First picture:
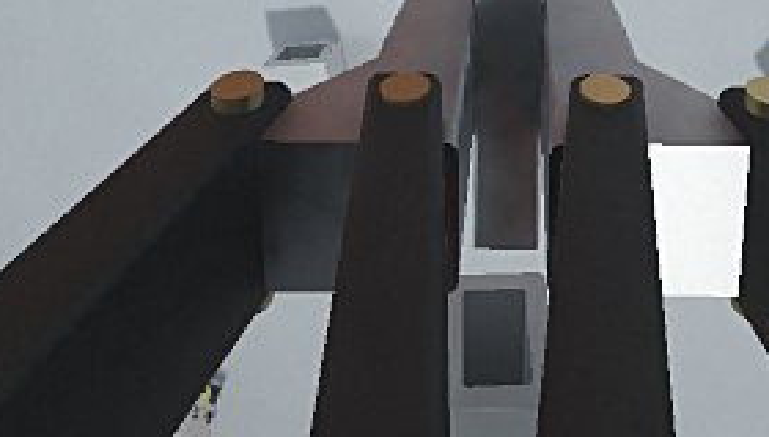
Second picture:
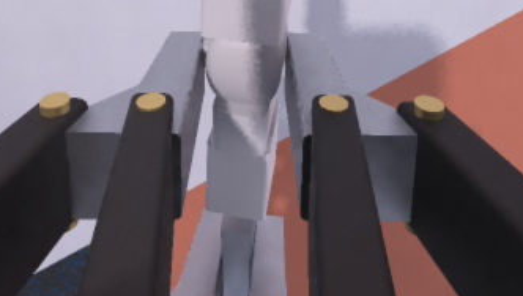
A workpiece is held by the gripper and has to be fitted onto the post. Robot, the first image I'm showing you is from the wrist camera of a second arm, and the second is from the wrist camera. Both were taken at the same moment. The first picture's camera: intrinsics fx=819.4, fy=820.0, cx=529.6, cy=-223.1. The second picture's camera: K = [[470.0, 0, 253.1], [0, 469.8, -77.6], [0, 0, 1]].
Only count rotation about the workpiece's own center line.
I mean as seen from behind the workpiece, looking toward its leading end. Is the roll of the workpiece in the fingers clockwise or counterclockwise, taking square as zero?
Clockwise
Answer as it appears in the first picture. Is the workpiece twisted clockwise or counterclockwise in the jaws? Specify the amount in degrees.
Counterclockwise, 10°
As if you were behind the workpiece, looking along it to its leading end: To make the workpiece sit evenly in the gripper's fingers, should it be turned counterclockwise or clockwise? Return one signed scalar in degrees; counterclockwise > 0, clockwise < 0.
10
